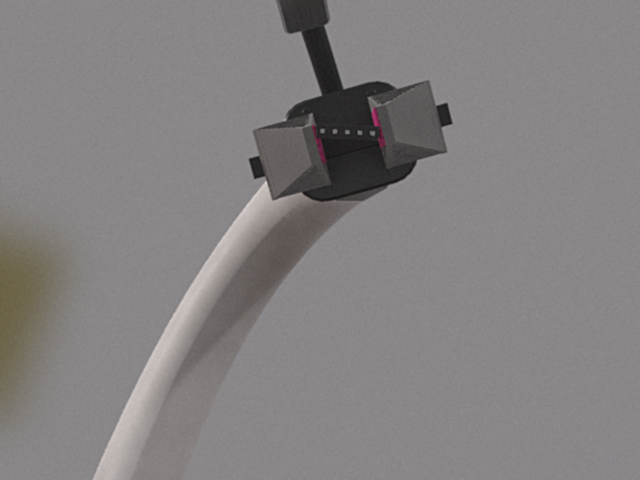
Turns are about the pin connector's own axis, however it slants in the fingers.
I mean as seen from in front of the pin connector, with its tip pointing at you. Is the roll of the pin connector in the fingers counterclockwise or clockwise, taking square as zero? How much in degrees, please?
Clockwise, 18.2 deg
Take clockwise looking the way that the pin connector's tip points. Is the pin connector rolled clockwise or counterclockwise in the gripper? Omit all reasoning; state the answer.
Counterclockwise
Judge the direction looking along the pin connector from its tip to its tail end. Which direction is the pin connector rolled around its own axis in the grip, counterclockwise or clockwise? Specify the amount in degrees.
Clockwise, 18.2 deg
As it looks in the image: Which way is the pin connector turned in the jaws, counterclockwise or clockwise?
Clockwise
